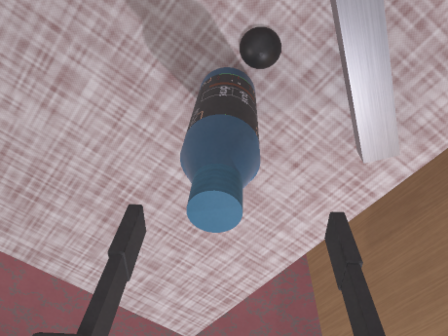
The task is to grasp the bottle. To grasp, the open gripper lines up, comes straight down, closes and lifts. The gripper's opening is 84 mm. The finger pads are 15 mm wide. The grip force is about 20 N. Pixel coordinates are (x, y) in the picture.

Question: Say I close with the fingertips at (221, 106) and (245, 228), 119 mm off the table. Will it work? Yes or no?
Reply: Yes
